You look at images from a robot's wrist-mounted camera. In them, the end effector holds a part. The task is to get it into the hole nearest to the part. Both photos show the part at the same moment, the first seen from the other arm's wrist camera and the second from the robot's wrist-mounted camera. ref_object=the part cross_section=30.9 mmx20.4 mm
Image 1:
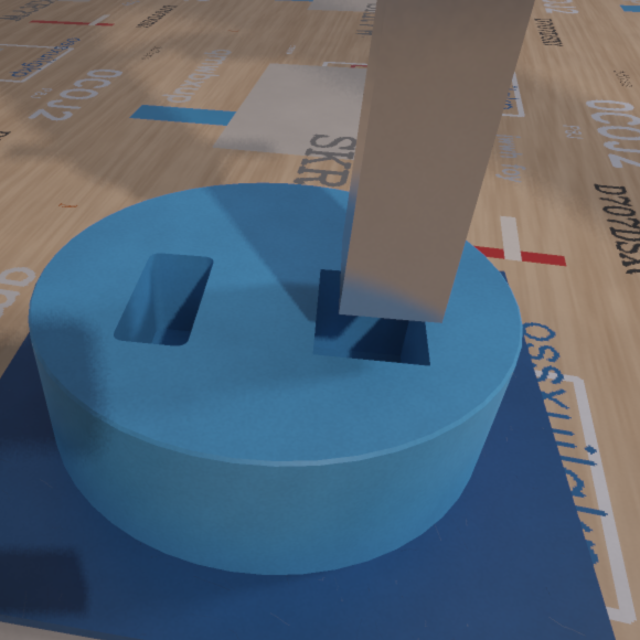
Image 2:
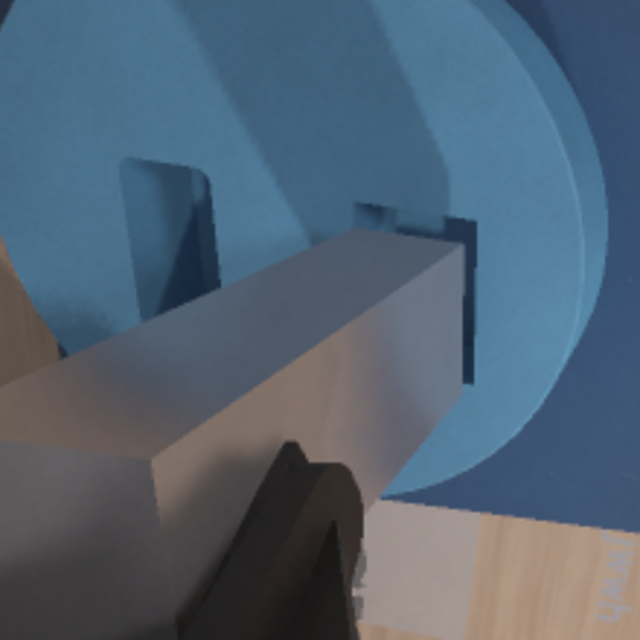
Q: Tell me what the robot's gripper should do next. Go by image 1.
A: Move the part 0.0023 m left. Then guide it straight in.
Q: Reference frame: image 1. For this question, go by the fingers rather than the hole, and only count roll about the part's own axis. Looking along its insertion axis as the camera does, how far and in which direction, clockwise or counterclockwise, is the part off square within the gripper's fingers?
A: It's 9° clockwise off square in the fingers.
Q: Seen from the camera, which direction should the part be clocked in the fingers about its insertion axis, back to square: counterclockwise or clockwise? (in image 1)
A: counterclockwise
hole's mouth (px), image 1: (370, 312)
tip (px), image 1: (387, 277)
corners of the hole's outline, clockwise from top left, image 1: (320, 269), (419, 276), (430, 366), (312, 354)
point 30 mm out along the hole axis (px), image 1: (393, 190)
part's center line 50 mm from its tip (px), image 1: (440, 23)
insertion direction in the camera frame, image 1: [0.03, 0.74, 0.67]
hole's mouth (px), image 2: (416, 297)
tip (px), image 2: (410, 314)
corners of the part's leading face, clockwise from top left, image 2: (355, 227), (464, 243), (461, 395), (361, 381)
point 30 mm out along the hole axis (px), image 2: (361, 338)
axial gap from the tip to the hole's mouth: 0.0101 m
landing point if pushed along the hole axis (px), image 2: (426, 302)
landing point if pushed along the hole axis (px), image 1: (379, 315)
